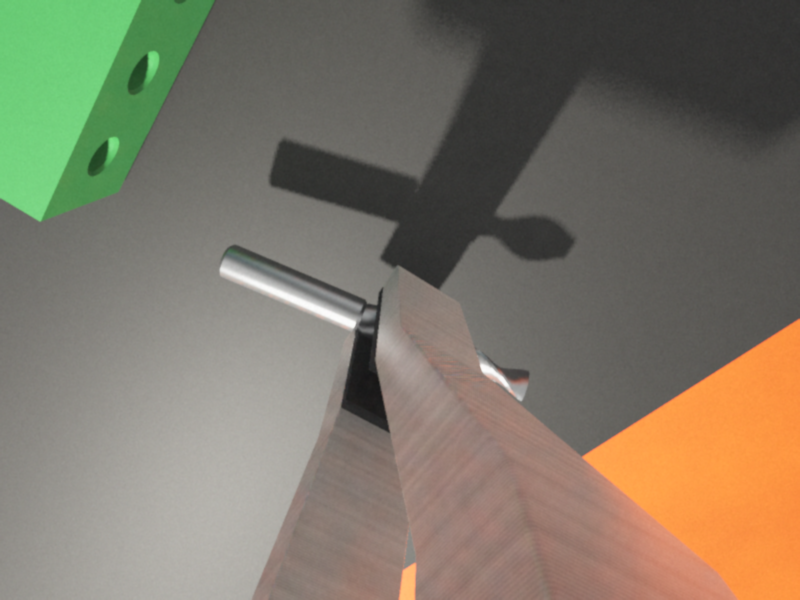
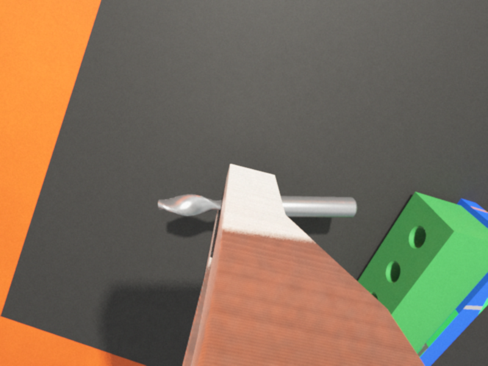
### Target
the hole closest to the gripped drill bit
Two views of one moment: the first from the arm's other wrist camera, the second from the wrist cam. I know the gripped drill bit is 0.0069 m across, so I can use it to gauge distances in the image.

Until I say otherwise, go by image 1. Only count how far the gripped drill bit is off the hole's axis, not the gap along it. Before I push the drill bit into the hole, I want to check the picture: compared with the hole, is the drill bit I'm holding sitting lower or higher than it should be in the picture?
lower
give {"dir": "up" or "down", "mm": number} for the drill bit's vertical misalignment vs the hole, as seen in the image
{"dir": "down", "mm": 3.8}
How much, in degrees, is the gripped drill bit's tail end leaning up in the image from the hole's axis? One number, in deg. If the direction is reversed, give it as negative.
9.7
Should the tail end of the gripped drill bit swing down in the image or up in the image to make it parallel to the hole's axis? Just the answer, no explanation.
Down
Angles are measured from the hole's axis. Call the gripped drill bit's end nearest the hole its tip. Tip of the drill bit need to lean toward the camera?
Yes
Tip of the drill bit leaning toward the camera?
No
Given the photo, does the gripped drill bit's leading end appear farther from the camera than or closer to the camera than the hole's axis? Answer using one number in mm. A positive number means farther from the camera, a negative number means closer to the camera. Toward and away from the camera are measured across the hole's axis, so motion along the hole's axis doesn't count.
1.8
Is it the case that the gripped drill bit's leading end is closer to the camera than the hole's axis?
No
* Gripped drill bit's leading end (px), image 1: (225, 259)
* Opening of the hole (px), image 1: (103, 156)
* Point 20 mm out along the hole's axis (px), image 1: (202, 220)
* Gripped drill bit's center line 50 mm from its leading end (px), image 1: (461, 358)
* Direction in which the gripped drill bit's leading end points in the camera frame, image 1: [-0.92, -0.39, -0.04]
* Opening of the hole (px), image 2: (417, 237)
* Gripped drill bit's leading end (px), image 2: (353, 207)
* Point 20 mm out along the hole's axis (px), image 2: (366, 222)
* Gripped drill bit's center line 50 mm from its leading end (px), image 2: (204, 205)
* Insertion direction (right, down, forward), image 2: [0.95, 0.27, 0.13]
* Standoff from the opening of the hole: 27.1 mm
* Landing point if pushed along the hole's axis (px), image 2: (423, 227)
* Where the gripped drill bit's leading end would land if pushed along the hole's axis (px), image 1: (94, 176)
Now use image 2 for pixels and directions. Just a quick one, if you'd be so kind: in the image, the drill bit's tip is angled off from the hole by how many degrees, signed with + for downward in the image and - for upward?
-14.5°
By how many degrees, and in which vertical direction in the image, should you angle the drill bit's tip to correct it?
14.5° down
